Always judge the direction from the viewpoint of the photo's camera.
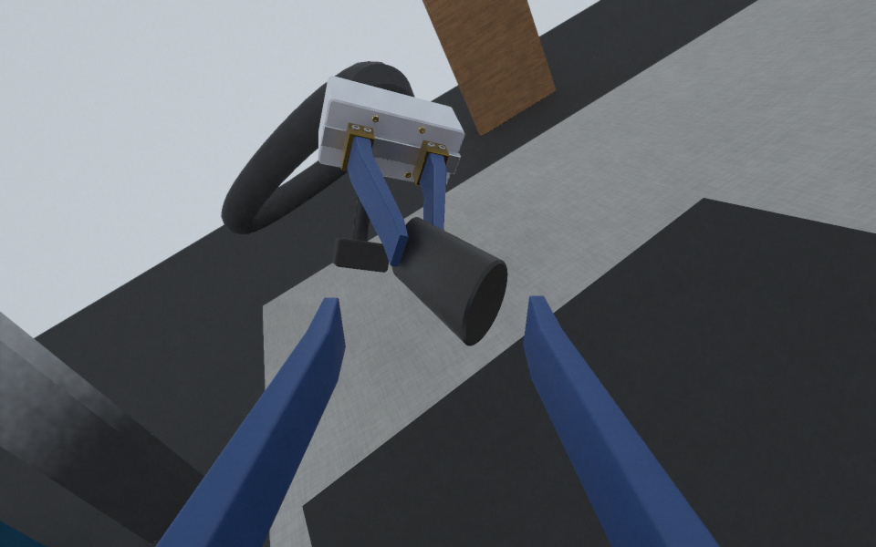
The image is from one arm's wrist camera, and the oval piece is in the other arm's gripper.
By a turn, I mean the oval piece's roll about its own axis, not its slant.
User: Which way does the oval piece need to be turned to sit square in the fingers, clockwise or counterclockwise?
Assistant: counterclockwise
